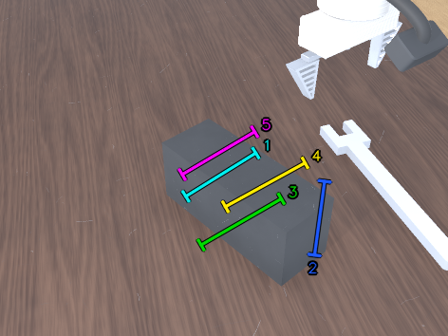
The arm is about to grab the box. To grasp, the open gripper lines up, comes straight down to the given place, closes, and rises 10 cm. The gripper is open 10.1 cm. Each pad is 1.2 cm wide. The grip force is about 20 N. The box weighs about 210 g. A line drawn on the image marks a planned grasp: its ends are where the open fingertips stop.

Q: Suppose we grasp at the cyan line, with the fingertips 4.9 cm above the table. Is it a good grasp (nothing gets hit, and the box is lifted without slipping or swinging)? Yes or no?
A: Yes
